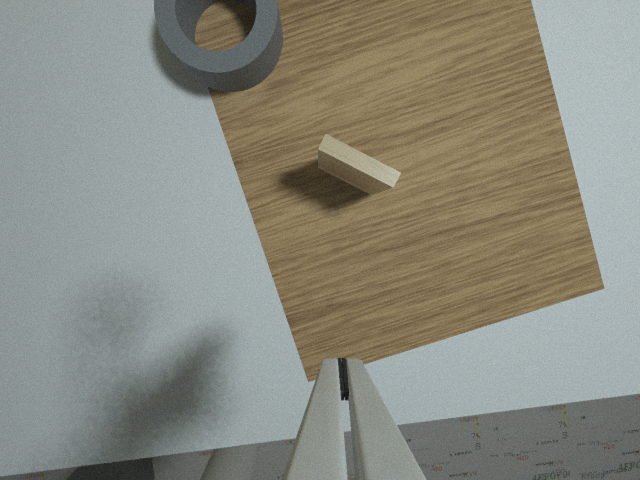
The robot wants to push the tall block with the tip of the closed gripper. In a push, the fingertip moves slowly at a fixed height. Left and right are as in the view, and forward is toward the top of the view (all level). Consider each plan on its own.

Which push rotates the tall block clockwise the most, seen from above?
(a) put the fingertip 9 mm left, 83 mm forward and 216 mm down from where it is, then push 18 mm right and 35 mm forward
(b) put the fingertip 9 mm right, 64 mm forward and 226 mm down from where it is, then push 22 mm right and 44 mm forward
(a)

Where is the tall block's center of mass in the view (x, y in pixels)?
(352, 169)
